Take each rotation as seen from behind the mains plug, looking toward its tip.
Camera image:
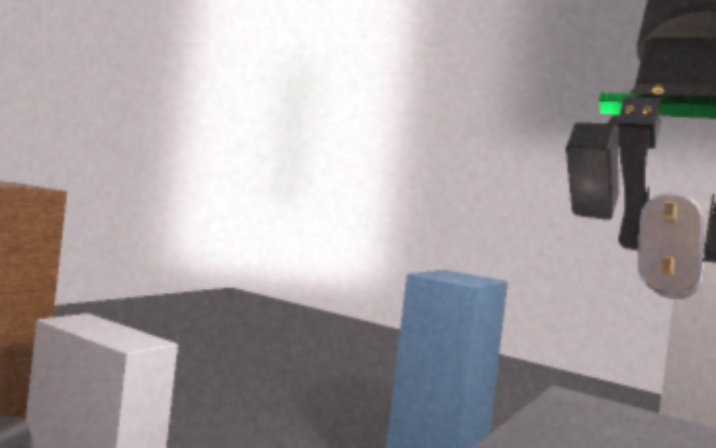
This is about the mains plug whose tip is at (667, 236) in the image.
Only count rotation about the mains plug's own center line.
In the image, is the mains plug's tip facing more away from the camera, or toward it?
toward
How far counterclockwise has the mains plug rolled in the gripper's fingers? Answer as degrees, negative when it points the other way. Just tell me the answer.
-5
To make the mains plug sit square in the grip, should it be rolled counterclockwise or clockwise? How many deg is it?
5 deg counterclockwise
